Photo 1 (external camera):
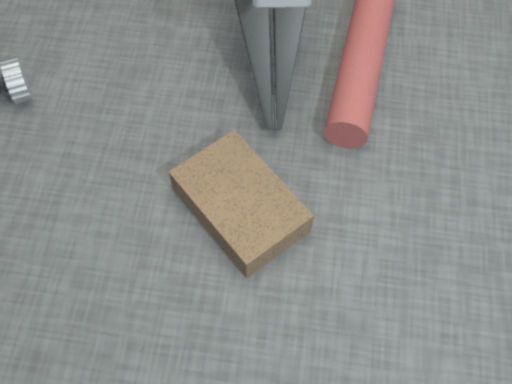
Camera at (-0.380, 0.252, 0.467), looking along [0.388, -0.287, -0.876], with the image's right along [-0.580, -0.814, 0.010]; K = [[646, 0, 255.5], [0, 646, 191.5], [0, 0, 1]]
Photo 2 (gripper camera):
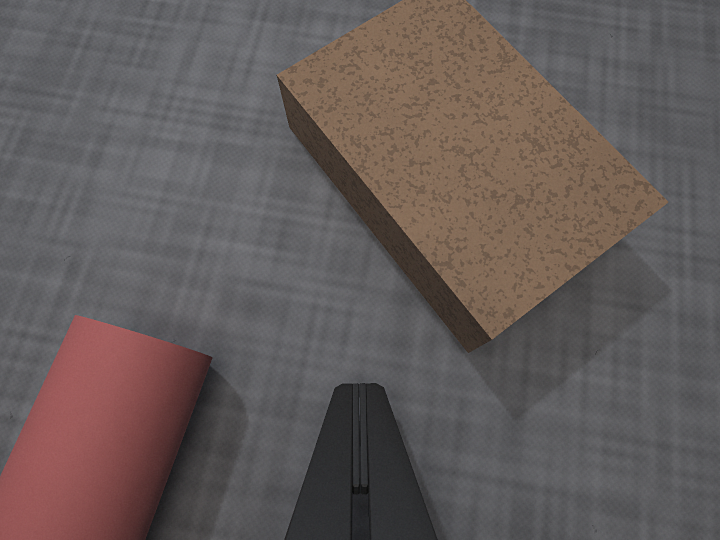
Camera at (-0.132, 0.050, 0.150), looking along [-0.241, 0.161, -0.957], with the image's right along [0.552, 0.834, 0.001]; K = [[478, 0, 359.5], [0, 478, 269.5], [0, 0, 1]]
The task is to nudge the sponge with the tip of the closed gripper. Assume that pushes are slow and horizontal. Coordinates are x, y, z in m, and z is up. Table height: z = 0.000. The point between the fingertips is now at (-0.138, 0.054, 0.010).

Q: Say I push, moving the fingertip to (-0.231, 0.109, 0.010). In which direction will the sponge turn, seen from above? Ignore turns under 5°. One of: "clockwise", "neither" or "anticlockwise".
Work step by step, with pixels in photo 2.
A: The push goes from (359, 387) to (342, 69).
In photo 2, it goes mostly up.
The center of mass is at (454, 160). Projected to the push's height, it's at (452, 165).
The push's line passes left of the center of mass.
Pushing up, left of the center of mass, turns it clockwise.
Answer: clockwise
